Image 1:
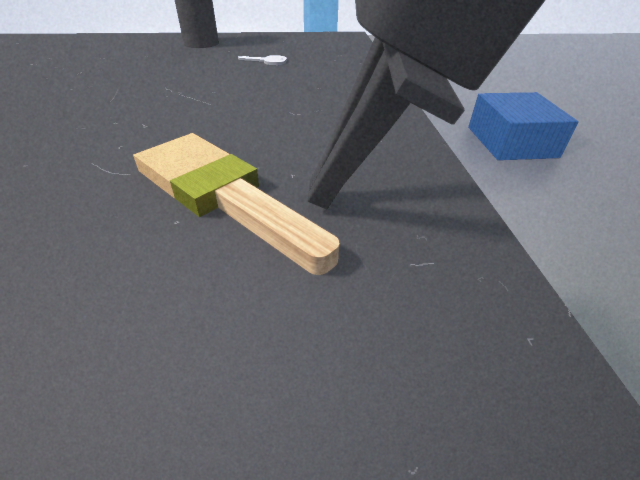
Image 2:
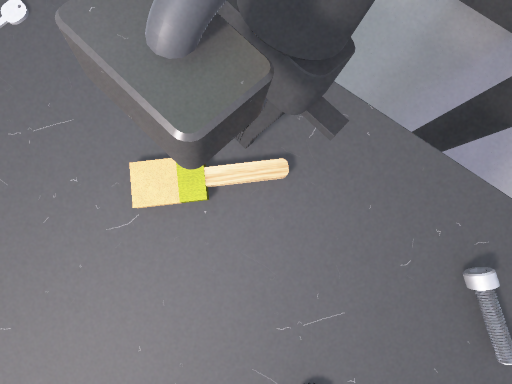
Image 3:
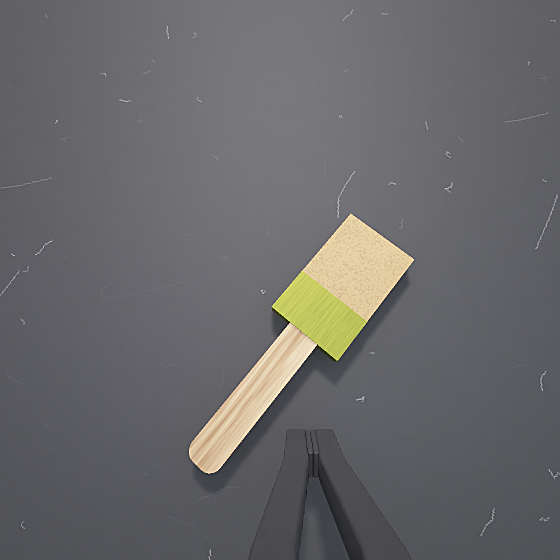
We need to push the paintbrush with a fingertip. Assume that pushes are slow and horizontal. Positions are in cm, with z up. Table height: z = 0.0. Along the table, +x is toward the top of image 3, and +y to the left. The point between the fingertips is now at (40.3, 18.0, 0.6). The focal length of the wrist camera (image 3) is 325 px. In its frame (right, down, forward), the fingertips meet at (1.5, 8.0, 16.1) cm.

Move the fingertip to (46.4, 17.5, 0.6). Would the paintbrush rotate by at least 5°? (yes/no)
no
